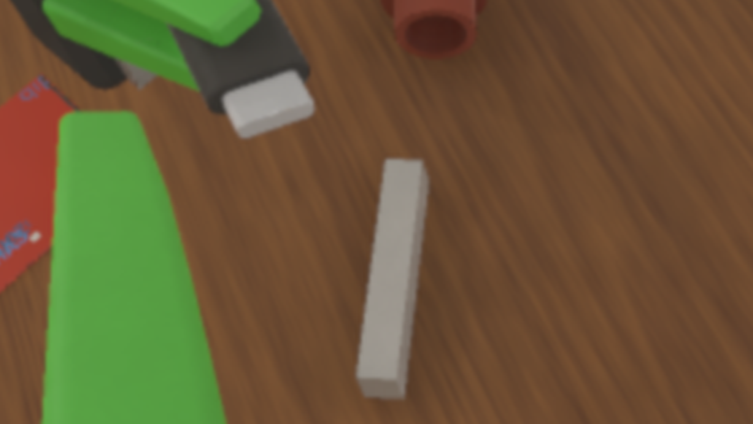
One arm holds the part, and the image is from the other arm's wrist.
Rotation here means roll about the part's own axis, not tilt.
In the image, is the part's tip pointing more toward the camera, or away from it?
toward
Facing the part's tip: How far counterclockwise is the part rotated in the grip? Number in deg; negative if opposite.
-16
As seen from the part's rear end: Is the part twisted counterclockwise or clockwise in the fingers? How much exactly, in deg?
counterclockwise, 16 degrees
